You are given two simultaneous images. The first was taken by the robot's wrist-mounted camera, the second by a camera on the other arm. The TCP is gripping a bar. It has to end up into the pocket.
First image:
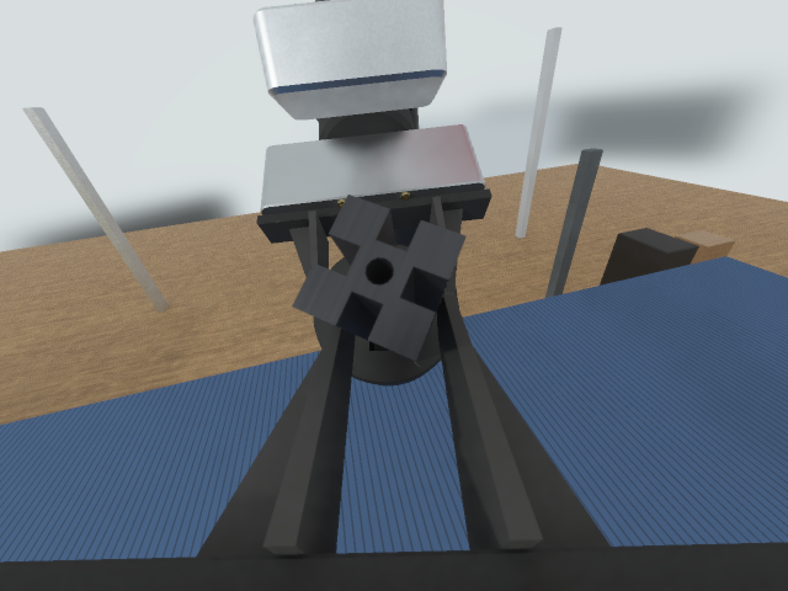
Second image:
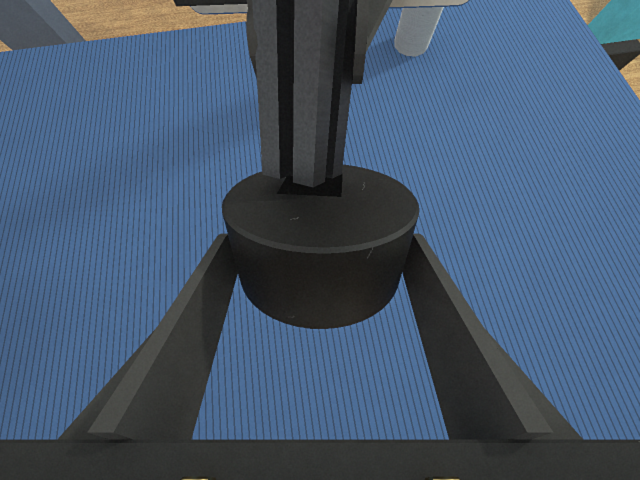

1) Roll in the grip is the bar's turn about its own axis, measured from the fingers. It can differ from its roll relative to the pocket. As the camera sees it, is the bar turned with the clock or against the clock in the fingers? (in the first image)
with

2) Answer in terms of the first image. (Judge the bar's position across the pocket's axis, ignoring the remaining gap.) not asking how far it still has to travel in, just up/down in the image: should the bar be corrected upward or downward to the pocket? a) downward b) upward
b

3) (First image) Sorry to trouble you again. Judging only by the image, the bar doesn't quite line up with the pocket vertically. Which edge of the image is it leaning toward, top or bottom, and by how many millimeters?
Bottom, 1.8 mm

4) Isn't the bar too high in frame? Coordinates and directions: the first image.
No

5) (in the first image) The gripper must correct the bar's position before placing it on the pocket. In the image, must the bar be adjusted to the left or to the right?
To the left

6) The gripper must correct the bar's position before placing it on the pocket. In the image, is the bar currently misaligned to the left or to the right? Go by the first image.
To the right

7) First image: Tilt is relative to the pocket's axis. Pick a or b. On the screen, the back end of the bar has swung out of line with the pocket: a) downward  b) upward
a

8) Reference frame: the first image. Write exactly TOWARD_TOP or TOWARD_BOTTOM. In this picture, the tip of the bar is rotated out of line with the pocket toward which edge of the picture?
TOWARD_TOP

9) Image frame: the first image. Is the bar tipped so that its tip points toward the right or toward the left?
Its tip points toward the right.

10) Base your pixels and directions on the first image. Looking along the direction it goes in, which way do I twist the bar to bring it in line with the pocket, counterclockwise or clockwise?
Twist it 25° counterclockwise.

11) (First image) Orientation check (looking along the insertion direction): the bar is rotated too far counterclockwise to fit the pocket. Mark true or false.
False

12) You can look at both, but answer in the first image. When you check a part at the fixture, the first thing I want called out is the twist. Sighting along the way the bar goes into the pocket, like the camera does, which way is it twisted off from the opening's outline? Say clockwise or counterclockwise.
clockwise
